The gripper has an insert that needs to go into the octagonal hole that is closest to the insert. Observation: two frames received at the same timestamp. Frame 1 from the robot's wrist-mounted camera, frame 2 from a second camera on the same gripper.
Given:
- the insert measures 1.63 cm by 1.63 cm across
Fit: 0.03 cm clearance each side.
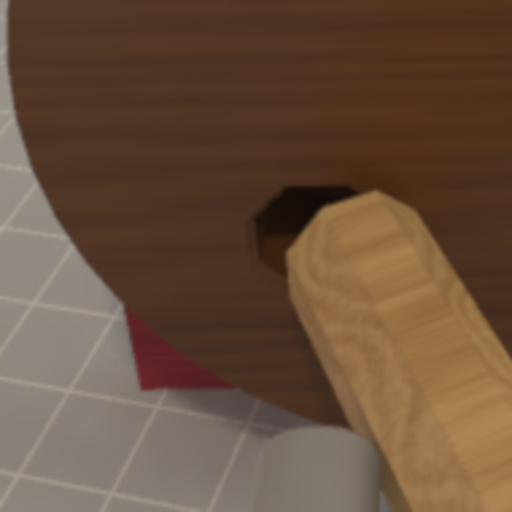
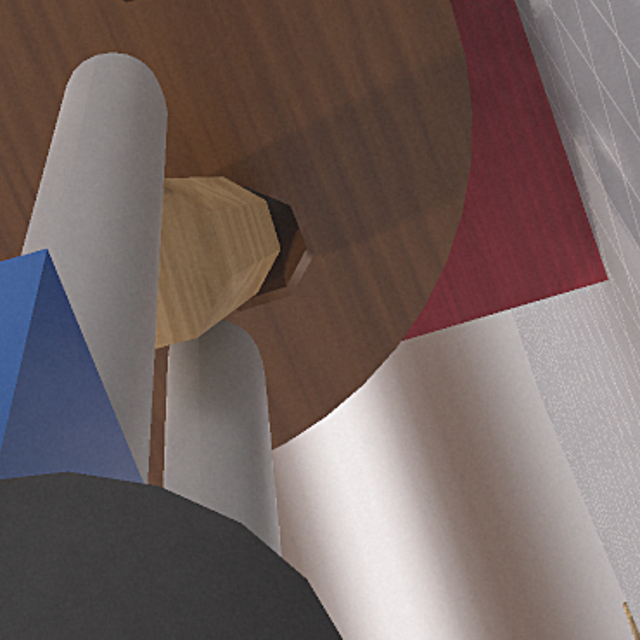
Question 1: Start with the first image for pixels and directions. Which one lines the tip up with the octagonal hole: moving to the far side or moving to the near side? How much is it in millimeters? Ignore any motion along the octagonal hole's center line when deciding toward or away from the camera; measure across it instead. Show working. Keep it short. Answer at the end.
The first image: tip at (353, 253), octagonal hole at (323, 245)
The second image: tip at (217, 240), octagonal hole at (242, 248)
Let g be the gap along the axis, d the offset away from the first image's camera, and s the offset to the right in the first image
s ≈ 3.8 mm
In the first image it looks 0.4 mm out along the axis: 0.7 g + 0.71 d - 0.01 s = 0.4
In the second image it looks -3.5 mm across the axis (right is positive): 1.0 d - 0.1 s = -3.5
Solving: g = 3.8 mm, d = -3.1 mm
Final answer: Far side, 3.1 mm
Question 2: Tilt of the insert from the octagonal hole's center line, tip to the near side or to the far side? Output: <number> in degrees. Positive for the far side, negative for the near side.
6
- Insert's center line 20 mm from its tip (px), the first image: (420, 374)
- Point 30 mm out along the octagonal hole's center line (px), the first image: (289, 460)
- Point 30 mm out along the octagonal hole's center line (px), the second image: (251, 370)
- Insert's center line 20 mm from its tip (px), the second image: (192, 249)
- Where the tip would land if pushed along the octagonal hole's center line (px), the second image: (216, 227)
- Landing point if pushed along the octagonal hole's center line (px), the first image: (356, 229)
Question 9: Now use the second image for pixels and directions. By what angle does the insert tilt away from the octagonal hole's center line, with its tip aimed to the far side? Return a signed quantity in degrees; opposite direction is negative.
25
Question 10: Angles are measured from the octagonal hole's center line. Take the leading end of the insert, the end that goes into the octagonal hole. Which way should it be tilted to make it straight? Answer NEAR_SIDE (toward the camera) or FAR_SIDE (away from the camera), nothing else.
NEAR_SIDE
